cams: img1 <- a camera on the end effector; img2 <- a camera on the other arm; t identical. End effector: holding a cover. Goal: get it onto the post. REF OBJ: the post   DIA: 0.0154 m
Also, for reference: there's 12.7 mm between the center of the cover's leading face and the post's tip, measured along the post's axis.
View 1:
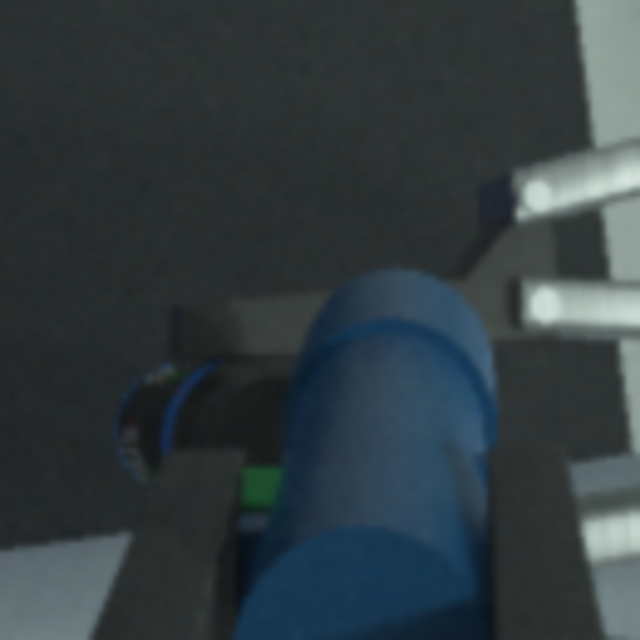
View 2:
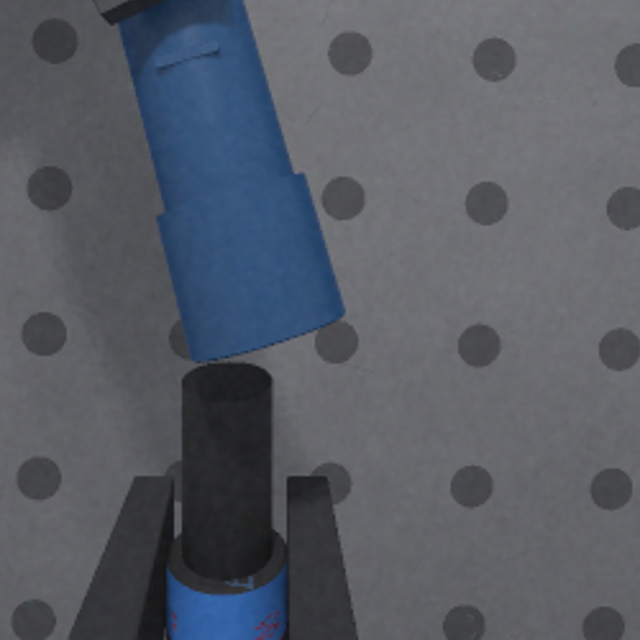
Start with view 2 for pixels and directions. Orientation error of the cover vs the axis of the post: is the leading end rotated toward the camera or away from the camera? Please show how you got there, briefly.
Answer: If it were straight, the cover would be seen about 68° from end-on
It's seen about 84° from end-on
Its rear end leans 84 - 68 = 16° away from the camera, so its leading end points toward the camera
Final answer: toward

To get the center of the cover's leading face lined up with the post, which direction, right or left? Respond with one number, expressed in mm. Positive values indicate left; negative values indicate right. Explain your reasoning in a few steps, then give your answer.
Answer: Leading end at (269, 337), post at (227, 380)
Gap along the axis ≈ 12.7 mm
Pushed straight on, it lands at (269, 419)
Its miss has a component of 42.4 px right
Scale that way ≈ 6.23 px/mm
Offset = 42.4 / 6.23 = 6.8 mm
Final answer: +6.8

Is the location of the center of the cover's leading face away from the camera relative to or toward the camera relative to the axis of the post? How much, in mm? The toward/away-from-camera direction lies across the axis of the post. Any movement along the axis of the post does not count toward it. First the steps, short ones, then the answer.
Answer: Leading end at (269, 337), post at (227, 380)
Gap along the axis ≈ 12.7 mm
Pushed straight on, it lands at (269, 419)
Its miss has a component of 39.4 px toward the camera
Scale that way ≈ 2.91 px/mm
Offset = 39.4 / 2.91 = 13.5 mm
Final answer: 13.5 mm toward
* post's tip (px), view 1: (274, 442)
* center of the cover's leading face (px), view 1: (395, 372)
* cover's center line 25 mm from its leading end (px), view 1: (387, 443)
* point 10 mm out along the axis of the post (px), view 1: (287, 444)
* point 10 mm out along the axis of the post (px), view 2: (227, 322)
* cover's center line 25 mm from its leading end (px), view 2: (226, 177)
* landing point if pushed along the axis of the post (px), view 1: (374, 373)

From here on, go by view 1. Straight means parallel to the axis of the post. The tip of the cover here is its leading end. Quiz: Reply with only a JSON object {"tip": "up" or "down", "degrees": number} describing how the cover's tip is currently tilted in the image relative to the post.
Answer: {"tip": "up", "degrees": 17}

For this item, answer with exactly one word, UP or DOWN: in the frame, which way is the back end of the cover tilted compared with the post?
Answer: DOWN
